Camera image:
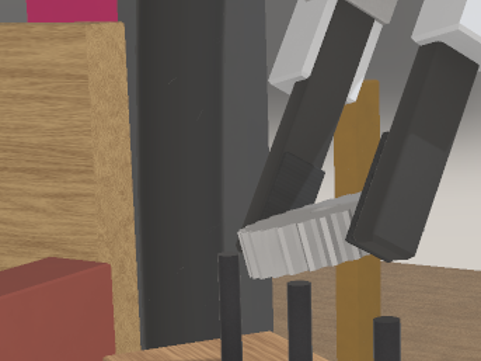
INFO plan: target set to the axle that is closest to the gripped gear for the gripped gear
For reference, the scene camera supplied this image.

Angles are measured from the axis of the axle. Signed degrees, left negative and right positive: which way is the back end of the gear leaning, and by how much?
-14.0°

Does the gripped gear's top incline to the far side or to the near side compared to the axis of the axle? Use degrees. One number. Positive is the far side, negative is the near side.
4.3

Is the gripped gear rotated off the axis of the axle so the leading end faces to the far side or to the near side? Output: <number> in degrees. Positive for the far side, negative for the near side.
-4.3

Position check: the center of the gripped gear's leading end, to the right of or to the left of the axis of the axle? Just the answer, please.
Left

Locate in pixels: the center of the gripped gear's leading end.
(336, 252)

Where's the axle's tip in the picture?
(386, 319)

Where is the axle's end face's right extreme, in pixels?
(400, 319)

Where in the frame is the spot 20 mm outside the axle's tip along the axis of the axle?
(386, 247)

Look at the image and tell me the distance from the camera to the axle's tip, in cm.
37.0 cm

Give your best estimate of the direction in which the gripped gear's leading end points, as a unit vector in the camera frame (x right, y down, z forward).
[0.26, 0.95, 0.14]

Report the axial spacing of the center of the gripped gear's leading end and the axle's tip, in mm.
18.7

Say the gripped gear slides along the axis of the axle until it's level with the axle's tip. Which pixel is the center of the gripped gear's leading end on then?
(337, 319)

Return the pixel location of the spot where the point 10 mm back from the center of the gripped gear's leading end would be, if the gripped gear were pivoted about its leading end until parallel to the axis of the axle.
(336, 216)
